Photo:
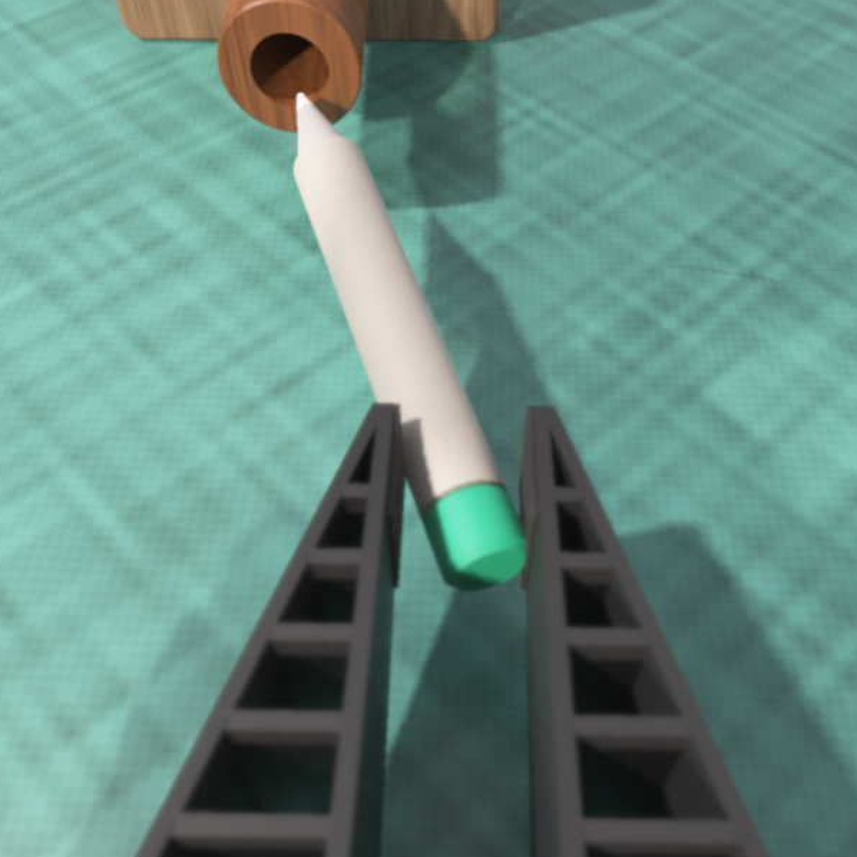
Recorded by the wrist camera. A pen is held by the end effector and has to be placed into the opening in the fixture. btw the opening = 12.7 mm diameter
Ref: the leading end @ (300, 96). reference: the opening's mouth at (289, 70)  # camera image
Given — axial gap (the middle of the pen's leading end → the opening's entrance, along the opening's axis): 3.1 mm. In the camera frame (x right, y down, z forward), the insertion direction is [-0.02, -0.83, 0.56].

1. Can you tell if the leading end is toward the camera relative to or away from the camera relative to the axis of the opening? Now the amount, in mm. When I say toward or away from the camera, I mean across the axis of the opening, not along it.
1.9 mm away

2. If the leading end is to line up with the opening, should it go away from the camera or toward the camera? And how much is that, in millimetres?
1.9 mm toward

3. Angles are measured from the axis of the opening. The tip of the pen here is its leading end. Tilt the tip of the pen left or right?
Right

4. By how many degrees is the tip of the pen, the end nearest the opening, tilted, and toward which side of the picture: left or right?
18° to the left

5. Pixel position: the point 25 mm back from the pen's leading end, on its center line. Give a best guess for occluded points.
(341, 196)

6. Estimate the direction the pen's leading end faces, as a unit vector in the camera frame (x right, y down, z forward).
[-0.33, -0.81, 0.49]

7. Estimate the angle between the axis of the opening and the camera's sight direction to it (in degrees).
32

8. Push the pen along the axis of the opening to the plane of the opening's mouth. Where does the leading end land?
(302, 85)
